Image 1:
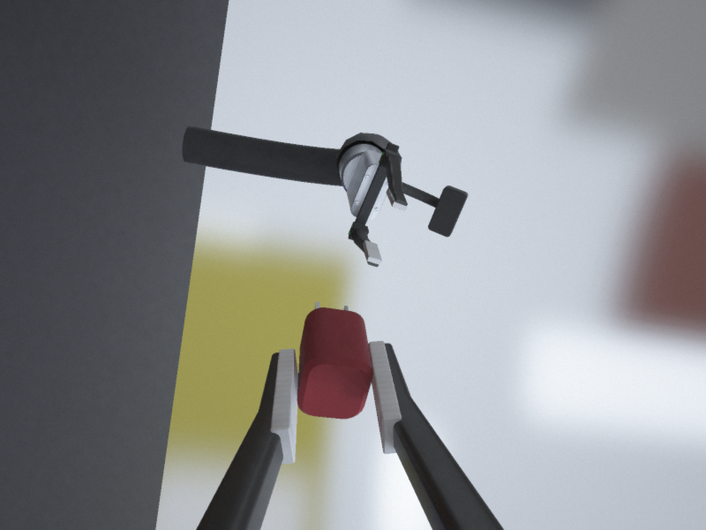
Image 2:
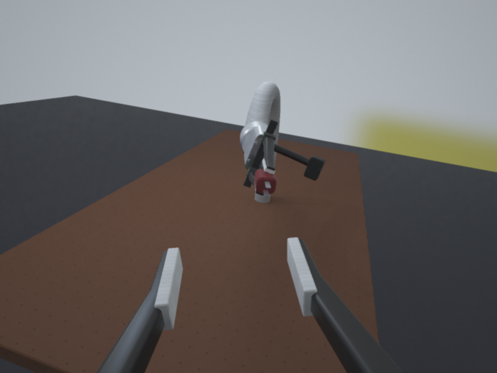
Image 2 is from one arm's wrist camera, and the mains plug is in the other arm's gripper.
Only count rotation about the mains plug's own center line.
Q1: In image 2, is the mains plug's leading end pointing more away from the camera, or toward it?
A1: toward
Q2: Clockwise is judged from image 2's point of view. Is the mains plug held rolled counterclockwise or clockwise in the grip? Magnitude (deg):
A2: counterclockwise, 15°
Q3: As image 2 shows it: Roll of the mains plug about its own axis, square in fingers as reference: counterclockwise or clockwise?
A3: counterclockwise
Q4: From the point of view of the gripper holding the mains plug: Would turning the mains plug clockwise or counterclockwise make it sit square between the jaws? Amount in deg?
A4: counterclockwise, 15°
